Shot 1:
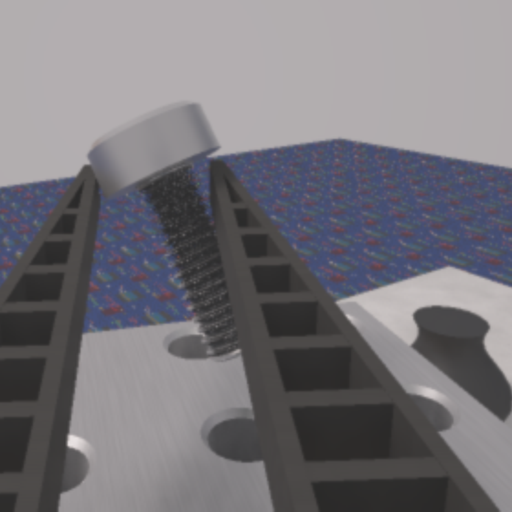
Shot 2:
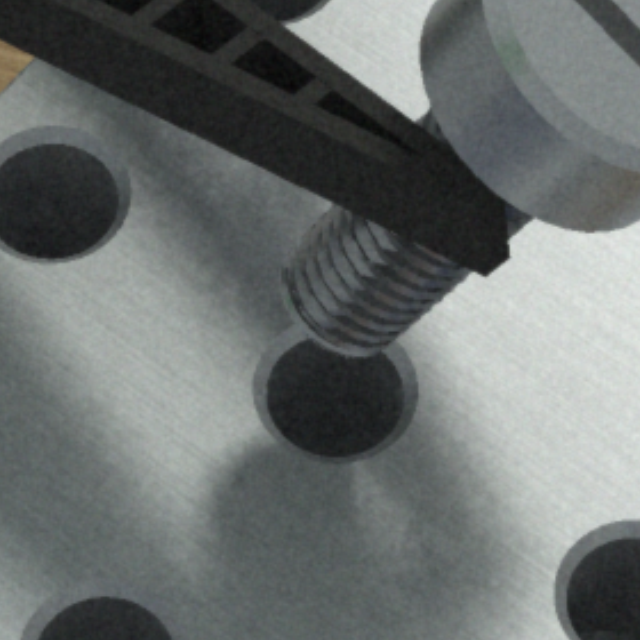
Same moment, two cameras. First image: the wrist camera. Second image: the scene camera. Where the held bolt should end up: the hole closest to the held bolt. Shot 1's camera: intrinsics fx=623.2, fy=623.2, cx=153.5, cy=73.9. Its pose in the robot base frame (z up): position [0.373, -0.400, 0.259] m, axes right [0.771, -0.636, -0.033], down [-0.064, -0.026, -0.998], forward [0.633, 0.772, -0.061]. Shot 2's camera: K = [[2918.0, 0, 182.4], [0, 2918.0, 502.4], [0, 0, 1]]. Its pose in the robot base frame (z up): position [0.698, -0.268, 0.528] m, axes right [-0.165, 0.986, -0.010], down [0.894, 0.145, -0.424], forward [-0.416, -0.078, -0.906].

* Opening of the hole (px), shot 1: [243, 433]
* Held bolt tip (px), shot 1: [241, 346]
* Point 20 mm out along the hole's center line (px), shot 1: [241, 365]
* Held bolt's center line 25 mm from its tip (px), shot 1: [203, 262]
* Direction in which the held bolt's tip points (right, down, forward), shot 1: [0.41, 0.88, -0.22]
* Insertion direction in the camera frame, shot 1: [0.03, 1.00, 0.06]
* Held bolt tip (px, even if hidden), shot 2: [337, 298]
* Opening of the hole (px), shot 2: [335, 388]
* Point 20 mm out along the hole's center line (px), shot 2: [340, 324]
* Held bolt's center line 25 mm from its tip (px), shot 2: [431, 210]
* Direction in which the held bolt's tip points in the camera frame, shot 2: [-0.46, 0.42, 0.78]
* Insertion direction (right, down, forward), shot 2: [0.01, 0.42, 0.91]
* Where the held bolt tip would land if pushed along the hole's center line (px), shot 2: [330, 384]
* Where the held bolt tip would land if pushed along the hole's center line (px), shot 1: [244, 435]
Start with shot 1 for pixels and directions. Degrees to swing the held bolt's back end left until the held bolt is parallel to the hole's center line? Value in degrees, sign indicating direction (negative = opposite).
-24
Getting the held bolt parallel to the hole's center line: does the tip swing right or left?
Left
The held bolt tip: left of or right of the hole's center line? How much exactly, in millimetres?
0.2 mm right
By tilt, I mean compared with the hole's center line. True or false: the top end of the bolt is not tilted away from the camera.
False
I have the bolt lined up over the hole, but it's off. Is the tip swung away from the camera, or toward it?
Toward the camera.
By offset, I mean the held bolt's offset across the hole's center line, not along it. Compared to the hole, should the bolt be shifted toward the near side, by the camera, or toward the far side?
Toward the far side, 1.0 mm.
